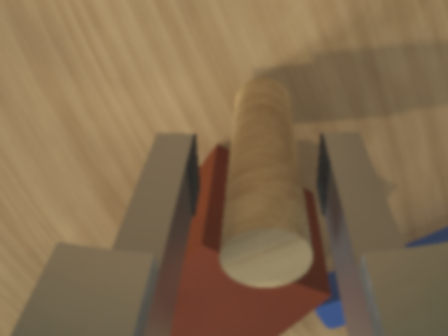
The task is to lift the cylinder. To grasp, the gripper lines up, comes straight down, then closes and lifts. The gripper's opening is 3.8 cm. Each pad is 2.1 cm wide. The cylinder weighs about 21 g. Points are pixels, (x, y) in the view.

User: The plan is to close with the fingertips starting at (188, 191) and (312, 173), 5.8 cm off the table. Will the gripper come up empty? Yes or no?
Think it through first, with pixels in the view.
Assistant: Way in: clear.
The fingers overlap it by 3.0 cm from their tips.
Width at the pads: 2.3 cm
Once gripped, the pads press on it head-on.
Weight: about 21 g
Center of mass: (264, 162), 0.3 cm horizontally from the middle of where it's gripped
The pads can hold that.
Answer: No
